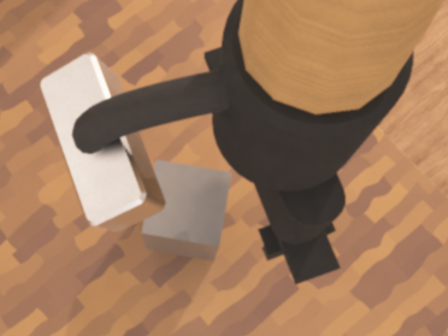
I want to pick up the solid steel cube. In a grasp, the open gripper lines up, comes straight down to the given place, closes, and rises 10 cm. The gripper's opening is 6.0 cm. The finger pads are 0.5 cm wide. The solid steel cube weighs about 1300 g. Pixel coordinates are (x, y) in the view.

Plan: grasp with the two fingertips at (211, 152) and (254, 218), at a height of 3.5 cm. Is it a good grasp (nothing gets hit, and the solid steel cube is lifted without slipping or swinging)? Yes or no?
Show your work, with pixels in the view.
Way in: clear.
The fingers overlap it by 2.0 cm from their tips.
They meet a corner or a slope.
That's too steep for friction to hold.
Answer: No
